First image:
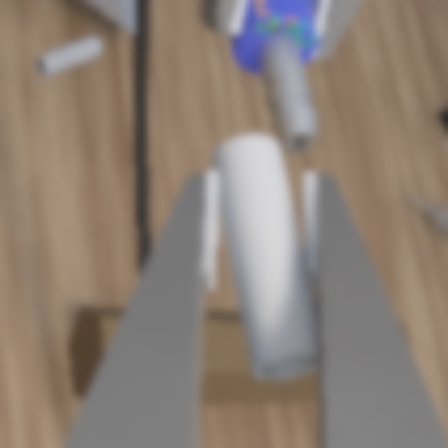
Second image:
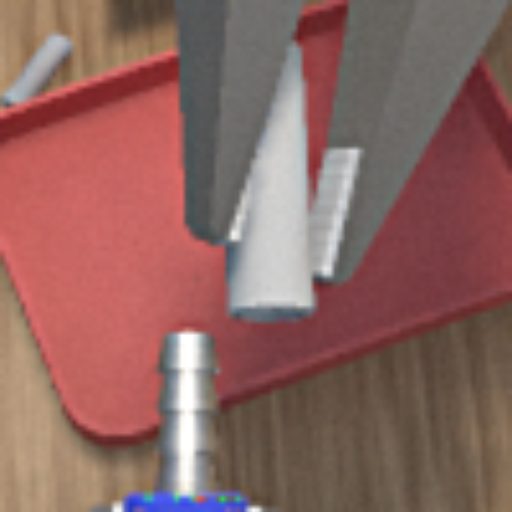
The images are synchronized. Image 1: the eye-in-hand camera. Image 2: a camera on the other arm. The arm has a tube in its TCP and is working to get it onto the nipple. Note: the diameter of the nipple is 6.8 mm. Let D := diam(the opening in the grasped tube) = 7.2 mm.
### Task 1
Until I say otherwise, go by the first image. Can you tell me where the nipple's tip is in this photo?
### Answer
[299, 143]
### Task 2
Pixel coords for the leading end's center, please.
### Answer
[244, 152]
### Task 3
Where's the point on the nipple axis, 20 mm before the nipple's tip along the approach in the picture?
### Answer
[329, 269]
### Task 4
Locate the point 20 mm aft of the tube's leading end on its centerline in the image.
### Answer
[273, 288]
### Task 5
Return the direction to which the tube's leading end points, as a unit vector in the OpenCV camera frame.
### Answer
[-0.20, -0.89, 0.42]
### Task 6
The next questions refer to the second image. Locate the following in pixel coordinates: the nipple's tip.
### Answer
[188, 335]
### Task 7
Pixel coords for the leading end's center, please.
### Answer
[271, 315]
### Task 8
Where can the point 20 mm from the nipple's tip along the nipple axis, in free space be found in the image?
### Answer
[190, 154]
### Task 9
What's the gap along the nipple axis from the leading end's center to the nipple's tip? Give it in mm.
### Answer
3 mm
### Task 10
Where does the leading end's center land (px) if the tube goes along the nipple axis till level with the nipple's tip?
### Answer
[270, 338]
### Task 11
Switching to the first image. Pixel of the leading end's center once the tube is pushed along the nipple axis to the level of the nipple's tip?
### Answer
[241, 136]
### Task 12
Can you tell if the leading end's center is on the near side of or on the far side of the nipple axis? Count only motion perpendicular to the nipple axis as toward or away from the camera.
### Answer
near side
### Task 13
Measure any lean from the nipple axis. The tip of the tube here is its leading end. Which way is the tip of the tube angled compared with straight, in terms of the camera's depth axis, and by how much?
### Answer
Toward the camera, 3°
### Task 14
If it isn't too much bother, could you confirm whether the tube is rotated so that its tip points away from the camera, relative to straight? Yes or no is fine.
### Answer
No
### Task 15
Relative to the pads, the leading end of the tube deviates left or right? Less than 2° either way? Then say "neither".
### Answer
left
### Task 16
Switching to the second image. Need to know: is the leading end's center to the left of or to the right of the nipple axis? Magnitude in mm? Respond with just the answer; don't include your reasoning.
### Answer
9 mm right
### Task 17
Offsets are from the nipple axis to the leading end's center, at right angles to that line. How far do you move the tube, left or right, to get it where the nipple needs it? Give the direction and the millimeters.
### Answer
9 mm left
